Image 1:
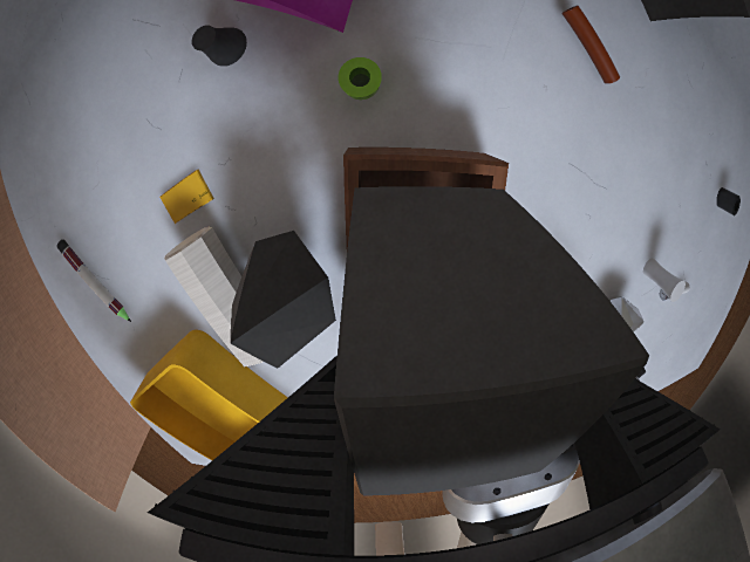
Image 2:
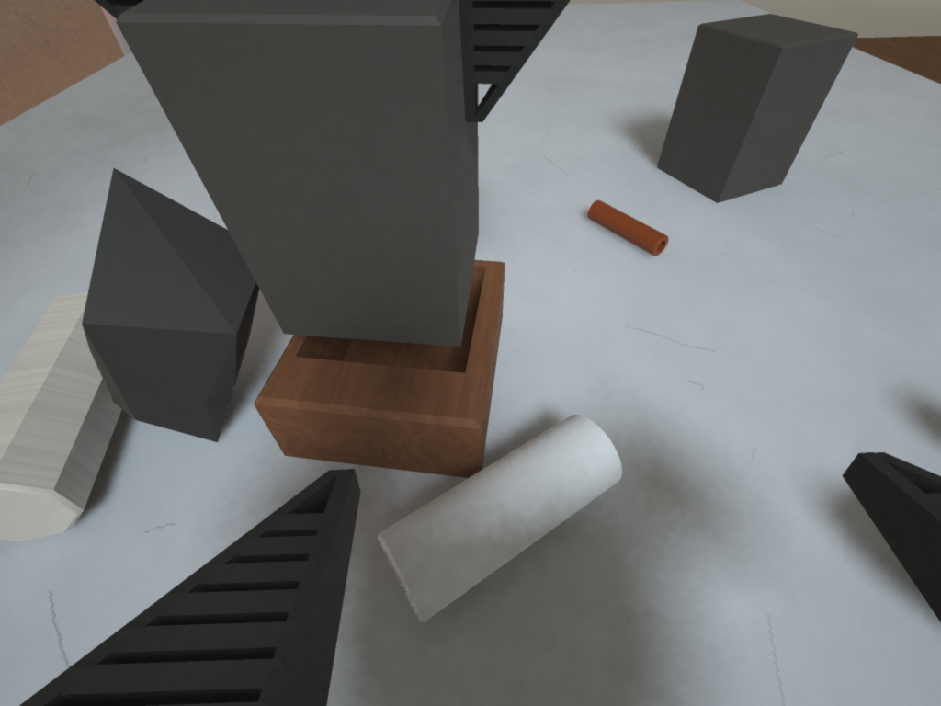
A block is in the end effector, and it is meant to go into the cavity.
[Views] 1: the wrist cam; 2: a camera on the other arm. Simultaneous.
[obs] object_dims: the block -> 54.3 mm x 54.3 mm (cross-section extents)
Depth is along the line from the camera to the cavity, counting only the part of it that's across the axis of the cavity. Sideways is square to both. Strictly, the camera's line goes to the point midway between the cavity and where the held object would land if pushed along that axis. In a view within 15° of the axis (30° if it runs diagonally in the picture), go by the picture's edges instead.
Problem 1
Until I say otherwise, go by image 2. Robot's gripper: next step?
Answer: Tilt the block's tail end 5° to the far side, pivoting on its leading end. Shift the block 1.4 mm right and 1.1 mm to the far side. Then guide it straight in.
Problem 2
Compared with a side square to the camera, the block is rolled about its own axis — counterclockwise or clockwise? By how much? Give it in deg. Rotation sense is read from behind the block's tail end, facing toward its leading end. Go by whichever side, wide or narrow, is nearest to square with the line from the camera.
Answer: clockwise, 21°
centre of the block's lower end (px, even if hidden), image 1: (427, 251)
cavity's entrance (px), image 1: (424, 235)
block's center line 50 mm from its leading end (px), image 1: (456, 348)
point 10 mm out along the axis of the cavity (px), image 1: (428, 244)
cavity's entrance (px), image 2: (400, 307)
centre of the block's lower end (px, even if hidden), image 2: (391, 280)
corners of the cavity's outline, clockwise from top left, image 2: (350, 257), (485, 266), (465, 373), (295, 356)
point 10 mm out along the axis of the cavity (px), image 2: (396, 285)
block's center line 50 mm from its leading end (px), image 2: (358, 131)
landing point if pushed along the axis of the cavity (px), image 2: (396, 309)
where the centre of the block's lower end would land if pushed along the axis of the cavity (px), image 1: (422, 238)
